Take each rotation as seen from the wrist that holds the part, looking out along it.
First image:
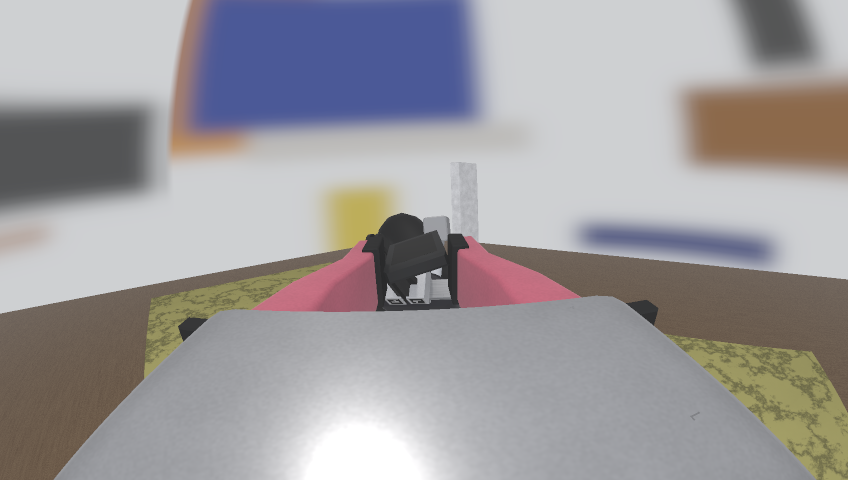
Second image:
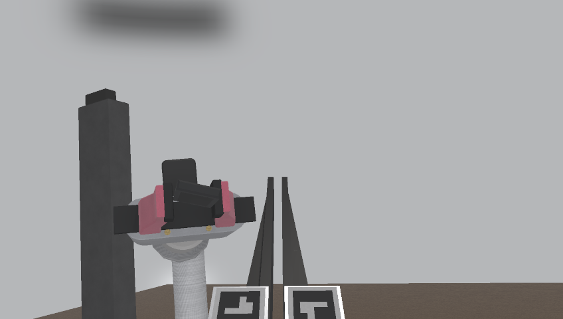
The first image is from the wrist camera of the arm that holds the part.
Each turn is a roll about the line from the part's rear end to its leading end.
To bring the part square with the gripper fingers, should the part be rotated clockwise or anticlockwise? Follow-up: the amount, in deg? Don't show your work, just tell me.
clockwise, 16.1 deg
